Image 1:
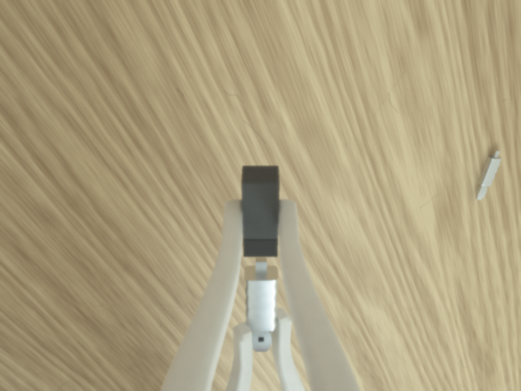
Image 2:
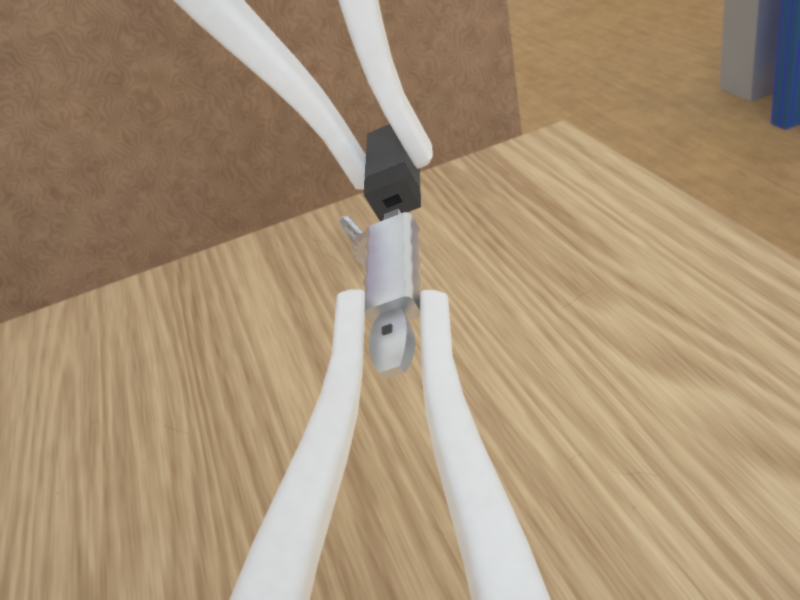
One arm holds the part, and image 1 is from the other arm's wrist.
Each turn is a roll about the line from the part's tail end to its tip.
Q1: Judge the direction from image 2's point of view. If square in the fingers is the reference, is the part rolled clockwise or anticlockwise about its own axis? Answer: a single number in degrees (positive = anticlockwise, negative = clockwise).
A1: 26.0
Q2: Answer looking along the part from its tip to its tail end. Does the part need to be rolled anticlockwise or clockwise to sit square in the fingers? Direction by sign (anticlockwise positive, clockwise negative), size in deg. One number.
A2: 26.0
